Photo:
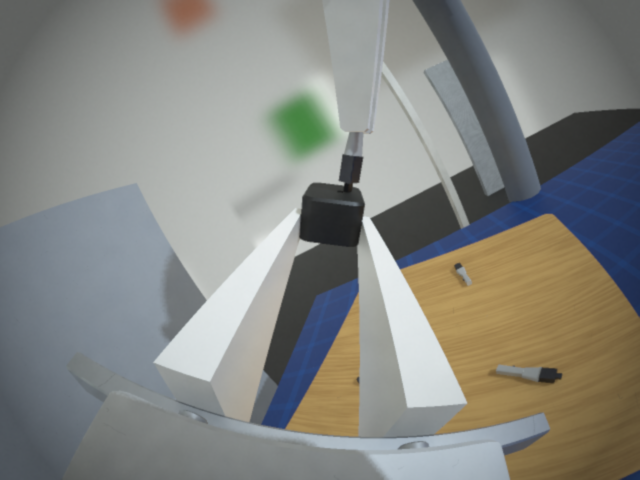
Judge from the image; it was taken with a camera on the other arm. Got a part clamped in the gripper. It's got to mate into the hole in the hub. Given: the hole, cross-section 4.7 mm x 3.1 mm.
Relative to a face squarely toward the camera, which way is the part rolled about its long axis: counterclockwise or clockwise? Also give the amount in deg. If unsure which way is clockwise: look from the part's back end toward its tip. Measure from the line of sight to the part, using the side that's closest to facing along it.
Unclear from this view: somewhere between 68° clockwise and 13° clockwise. A closer look or another angle would help.

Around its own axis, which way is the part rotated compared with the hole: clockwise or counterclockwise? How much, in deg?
Can't tell exactly from this view: probably between 49° clockwise and 6° counterclockwise. A closer look or another angle would help.

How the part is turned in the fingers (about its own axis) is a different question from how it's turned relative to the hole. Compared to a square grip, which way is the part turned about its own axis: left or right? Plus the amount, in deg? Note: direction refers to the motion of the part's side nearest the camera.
Can't tell exactly from this view: somewhere between 45° left and 10° right. I'd look again from closer, or from another side.
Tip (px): (347, 191)
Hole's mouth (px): (340, 191)
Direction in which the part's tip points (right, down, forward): [-0.13, 0.91, 0.38]
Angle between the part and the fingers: 7°
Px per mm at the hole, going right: 2.0

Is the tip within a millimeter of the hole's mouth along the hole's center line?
Yes
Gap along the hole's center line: 0 mm
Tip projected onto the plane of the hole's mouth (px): (347, 192)
